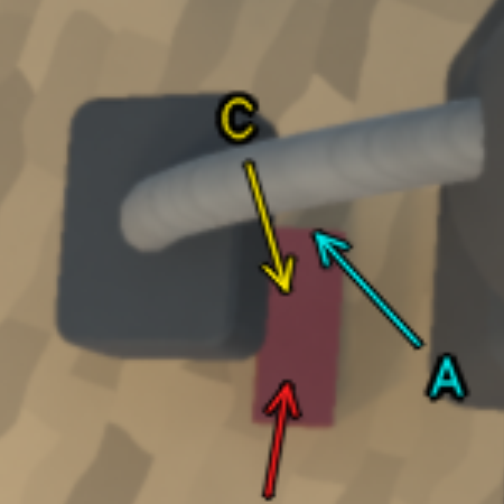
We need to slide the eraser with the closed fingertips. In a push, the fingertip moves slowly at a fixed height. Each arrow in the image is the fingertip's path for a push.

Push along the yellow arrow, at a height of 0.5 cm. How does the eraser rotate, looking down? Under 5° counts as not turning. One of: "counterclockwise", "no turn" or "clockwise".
no turn
